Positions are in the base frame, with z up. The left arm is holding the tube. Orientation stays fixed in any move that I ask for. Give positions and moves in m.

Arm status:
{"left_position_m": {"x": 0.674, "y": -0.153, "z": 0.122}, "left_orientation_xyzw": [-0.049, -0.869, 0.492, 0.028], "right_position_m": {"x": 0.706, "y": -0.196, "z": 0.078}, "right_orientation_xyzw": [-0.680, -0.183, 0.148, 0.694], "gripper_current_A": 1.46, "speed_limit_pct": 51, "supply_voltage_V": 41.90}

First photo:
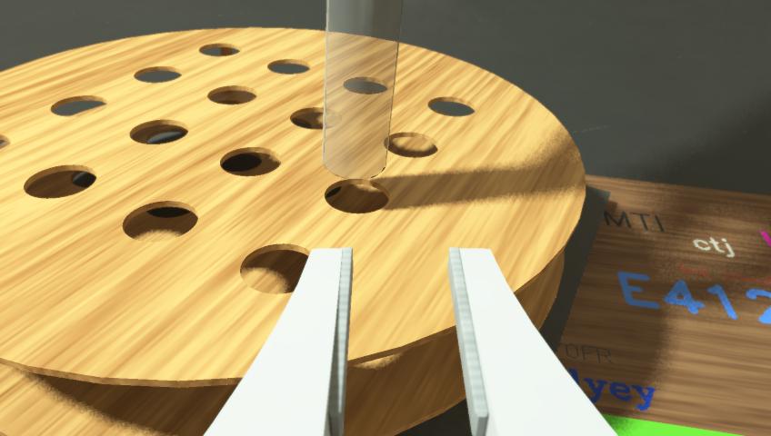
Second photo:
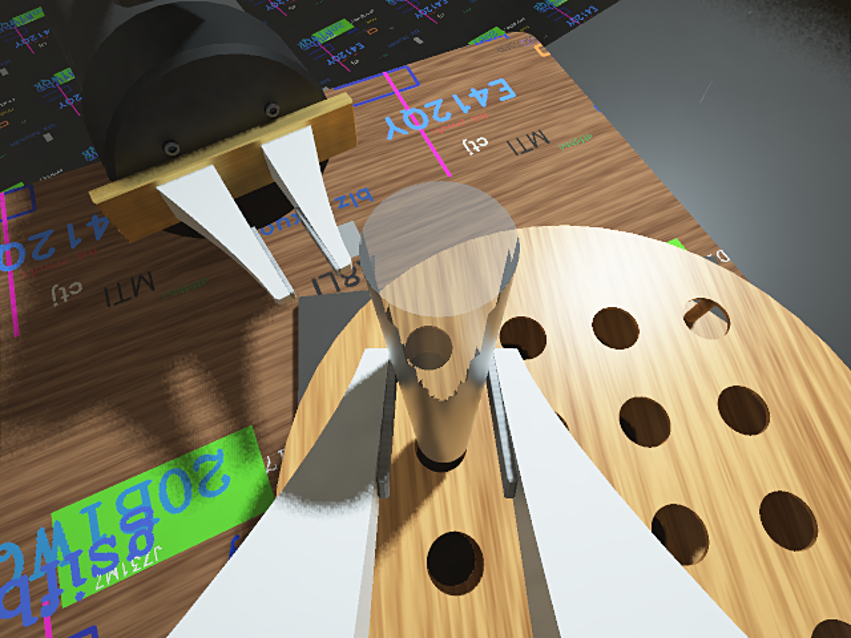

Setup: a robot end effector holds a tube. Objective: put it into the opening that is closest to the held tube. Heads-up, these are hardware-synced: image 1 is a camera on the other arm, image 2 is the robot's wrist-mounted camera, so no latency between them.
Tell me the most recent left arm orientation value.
[-0.049, -0.869, 0.492, 0.028]

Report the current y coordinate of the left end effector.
-0.153
